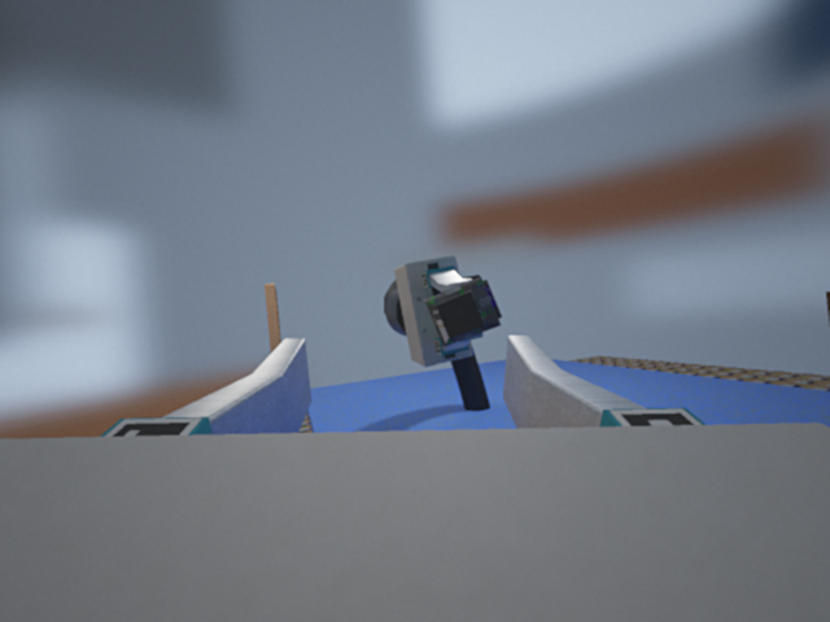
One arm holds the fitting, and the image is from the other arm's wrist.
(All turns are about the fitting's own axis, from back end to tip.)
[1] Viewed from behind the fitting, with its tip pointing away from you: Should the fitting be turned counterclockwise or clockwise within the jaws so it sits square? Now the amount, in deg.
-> counterclockwise, 12°
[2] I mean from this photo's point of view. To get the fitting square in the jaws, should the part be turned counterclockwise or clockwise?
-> clockwise
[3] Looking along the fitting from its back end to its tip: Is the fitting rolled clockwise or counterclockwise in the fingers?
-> clockwise
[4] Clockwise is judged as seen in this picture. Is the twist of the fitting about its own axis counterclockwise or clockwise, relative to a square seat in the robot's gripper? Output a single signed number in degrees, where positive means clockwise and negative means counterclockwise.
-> -12
